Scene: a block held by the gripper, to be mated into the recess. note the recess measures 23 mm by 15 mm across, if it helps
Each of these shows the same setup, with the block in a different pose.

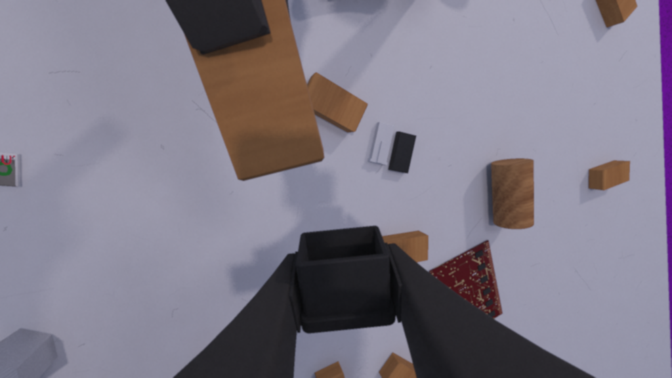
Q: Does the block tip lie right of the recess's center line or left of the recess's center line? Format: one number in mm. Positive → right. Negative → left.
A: -12.6

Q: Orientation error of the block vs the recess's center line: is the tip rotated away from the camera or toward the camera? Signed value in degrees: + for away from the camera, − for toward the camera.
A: -4

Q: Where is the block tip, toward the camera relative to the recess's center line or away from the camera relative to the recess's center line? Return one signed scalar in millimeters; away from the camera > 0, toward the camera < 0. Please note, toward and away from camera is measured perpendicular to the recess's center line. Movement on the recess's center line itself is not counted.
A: -0.3

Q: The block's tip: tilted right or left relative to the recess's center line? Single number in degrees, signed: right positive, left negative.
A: 8

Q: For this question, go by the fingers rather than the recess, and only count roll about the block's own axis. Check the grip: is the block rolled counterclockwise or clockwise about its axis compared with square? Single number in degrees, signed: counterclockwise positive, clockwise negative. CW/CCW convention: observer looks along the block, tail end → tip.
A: 10
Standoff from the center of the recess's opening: 26.1 mm

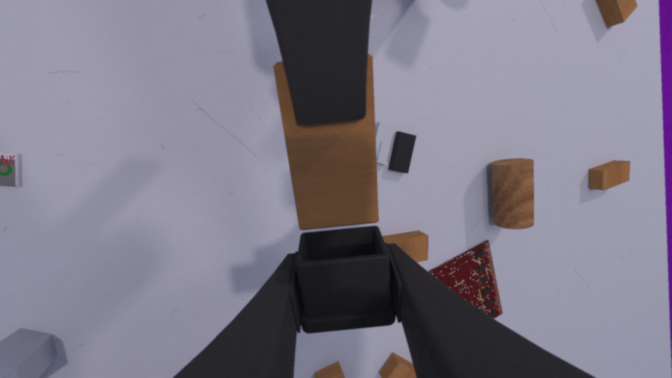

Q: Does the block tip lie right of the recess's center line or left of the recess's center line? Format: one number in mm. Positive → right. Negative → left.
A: 0.0

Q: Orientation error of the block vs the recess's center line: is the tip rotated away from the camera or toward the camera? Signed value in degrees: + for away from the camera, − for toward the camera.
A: 0

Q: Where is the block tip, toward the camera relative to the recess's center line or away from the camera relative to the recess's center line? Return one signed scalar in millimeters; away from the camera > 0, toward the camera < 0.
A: 0.0

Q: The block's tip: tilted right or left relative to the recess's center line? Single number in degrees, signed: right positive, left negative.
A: 0

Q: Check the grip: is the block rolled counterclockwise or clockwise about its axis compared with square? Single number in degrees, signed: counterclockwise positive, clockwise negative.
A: 0
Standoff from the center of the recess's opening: 8.9 mm

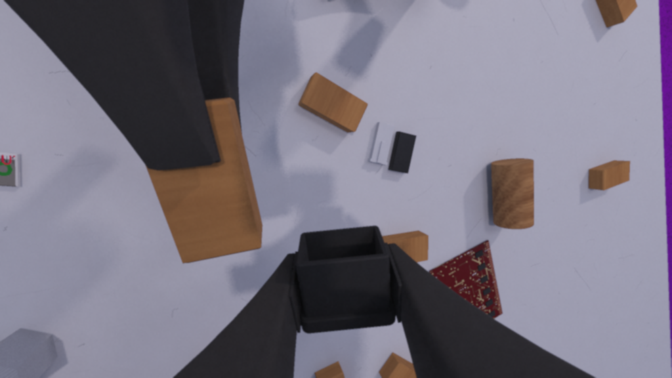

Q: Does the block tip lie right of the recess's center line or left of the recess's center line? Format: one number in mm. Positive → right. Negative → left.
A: -33.3

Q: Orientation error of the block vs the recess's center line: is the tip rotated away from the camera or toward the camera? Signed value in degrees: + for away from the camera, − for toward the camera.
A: 1

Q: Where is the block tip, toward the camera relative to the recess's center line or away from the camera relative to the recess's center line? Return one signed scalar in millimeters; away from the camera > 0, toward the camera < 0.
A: 9.9

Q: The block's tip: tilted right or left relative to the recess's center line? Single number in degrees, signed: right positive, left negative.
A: 1

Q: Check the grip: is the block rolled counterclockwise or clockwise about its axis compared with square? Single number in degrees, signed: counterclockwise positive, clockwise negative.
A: 10
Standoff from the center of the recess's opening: 2.2 mm

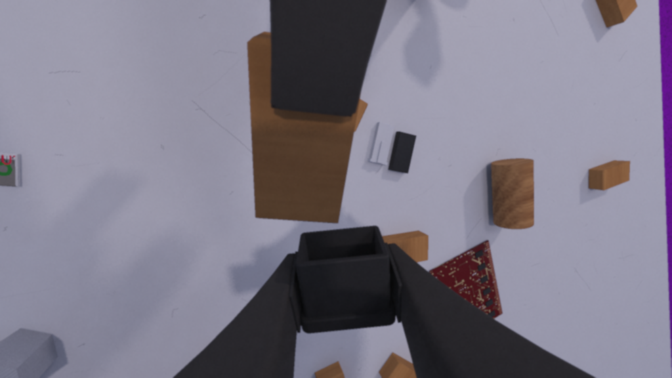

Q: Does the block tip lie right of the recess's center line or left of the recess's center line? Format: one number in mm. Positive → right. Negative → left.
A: -10.8

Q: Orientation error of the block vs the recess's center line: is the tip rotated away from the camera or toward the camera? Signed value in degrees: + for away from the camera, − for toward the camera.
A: 14

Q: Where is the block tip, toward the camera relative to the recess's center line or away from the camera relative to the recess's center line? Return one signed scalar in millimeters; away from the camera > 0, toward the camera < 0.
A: -0.2

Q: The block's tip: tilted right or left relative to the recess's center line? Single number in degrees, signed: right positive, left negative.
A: -11

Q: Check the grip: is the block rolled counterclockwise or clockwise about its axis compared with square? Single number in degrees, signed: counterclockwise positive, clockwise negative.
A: -6
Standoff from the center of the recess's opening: 13.6 mm

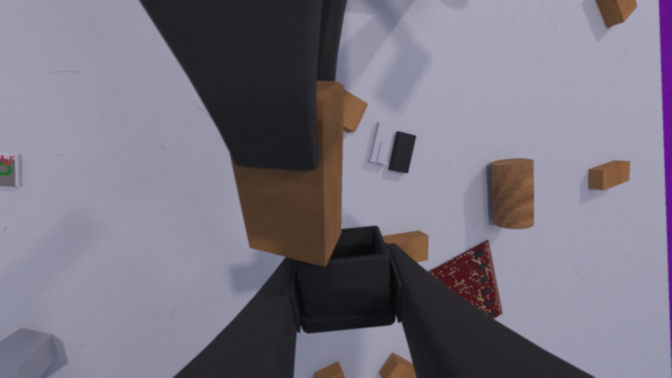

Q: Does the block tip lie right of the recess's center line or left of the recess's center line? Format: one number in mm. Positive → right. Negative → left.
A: -12.5

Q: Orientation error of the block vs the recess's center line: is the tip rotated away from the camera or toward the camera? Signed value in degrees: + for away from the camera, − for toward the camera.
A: 10

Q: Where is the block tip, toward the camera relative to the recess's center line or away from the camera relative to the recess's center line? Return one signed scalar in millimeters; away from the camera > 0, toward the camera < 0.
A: -4.4

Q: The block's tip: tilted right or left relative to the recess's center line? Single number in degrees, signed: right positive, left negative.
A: -4

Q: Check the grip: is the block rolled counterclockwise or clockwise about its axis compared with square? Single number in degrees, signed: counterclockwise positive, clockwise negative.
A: -11
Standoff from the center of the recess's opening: 5.1 mm

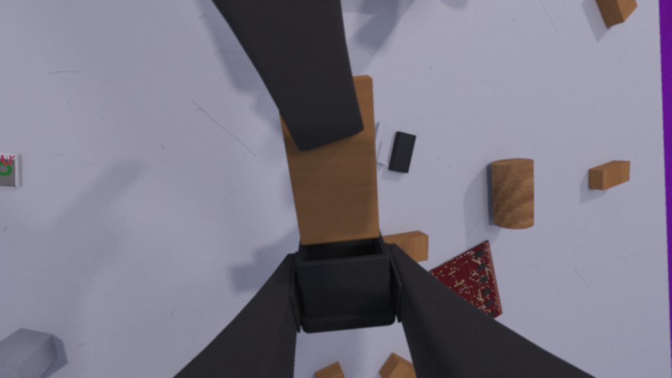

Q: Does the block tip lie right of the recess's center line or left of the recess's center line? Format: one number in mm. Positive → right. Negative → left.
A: 0.0

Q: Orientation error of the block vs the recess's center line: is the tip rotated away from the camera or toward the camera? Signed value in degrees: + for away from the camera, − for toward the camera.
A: 0

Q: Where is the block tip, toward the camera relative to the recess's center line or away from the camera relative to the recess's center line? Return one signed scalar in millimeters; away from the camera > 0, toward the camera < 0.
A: -0.4

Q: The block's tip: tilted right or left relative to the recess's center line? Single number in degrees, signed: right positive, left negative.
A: 0

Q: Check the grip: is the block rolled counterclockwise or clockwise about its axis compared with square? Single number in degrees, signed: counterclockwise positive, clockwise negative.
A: 0
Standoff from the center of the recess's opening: 4.5 mm

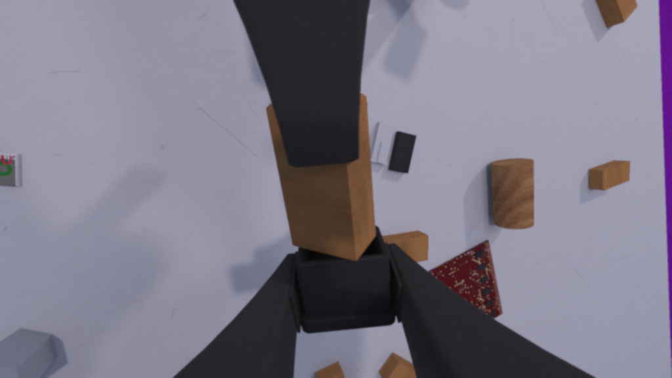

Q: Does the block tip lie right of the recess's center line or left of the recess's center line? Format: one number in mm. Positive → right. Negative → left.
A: -1.9

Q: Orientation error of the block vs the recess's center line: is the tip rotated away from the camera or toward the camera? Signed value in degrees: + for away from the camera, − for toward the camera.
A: 0

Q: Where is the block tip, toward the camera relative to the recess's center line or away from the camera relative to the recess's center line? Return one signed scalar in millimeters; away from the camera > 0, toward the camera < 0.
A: -0.1

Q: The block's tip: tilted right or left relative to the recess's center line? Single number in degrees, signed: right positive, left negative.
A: 1

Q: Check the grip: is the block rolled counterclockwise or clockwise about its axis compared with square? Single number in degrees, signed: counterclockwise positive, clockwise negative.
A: -32
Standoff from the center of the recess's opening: 0.4 mm
